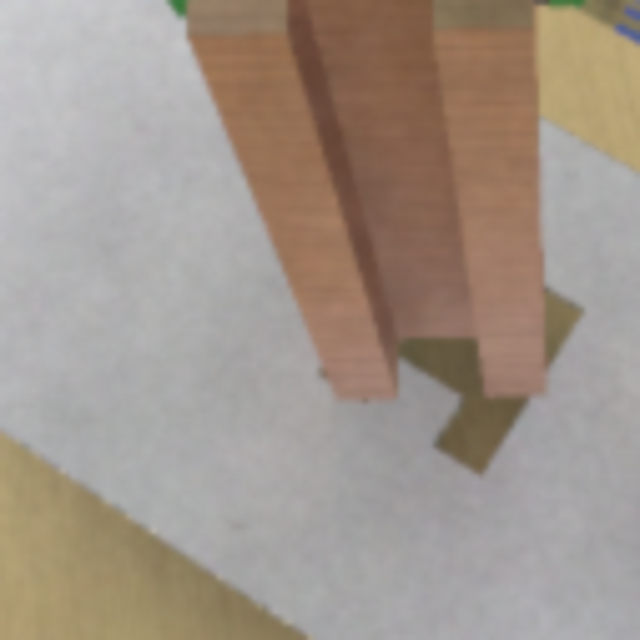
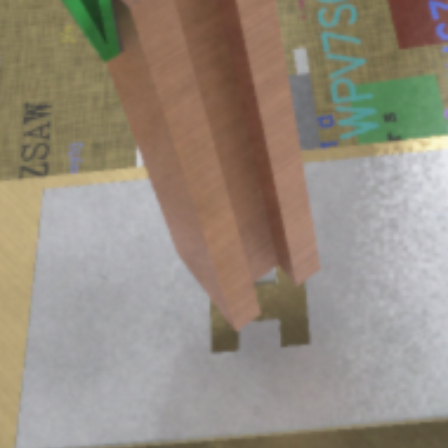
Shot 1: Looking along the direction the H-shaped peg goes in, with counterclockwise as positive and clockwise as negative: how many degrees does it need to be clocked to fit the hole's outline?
-33°
